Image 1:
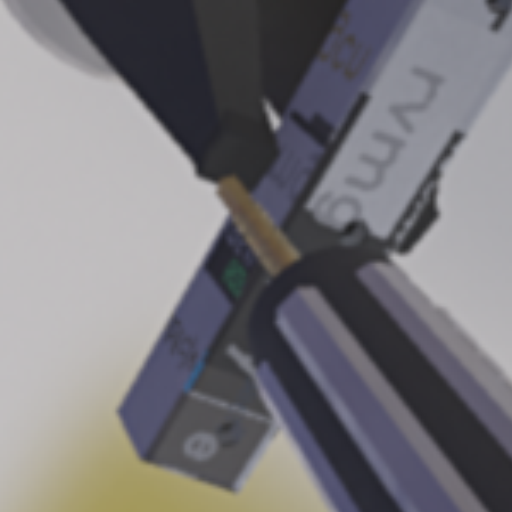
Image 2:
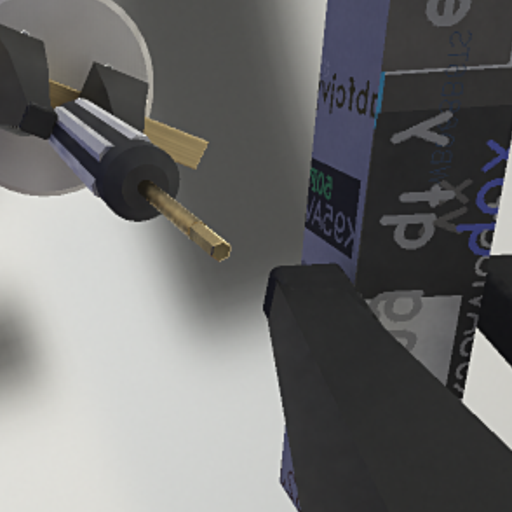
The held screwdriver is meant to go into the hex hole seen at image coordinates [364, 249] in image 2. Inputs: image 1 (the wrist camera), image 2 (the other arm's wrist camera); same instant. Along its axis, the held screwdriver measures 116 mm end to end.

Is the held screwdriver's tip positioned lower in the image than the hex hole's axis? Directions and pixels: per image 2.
yes

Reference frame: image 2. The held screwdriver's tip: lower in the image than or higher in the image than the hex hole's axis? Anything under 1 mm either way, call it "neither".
lower

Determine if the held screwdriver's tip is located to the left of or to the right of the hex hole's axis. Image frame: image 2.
left

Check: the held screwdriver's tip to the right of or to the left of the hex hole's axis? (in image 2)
left

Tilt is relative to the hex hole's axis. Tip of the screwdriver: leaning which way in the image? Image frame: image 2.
Right

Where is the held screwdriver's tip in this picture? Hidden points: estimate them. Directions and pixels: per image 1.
(228, 188)

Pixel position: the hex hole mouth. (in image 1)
(354, 233)

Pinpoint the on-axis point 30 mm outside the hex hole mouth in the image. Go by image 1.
(454, 331)

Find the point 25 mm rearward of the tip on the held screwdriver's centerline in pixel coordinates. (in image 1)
(281, 260)

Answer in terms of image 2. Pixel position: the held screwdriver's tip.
(221, 251)

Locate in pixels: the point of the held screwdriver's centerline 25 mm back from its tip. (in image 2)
(168, 207)

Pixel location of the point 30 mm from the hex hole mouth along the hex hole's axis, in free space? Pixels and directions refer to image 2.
(282, 196)

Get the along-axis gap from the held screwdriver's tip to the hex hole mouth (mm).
2.7

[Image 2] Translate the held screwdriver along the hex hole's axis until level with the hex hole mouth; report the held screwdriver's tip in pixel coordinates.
(227, 257)

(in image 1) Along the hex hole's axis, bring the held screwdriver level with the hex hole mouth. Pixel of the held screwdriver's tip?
(221, 181)

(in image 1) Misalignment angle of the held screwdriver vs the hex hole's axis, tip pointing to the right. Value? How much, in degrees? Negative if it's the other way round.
3.5

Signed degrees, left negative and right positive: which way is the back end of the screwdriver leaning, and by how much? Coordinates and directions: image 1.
-3.5°
